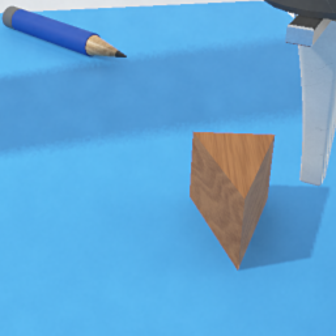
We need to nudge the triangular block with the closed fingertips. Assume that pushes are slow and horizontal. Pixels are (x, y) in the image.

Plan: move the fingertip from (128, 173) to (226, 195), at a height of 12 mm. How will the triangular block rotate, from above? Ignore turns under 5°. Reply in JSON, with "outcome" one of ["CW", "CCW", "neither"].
{"outcome": "CW"}
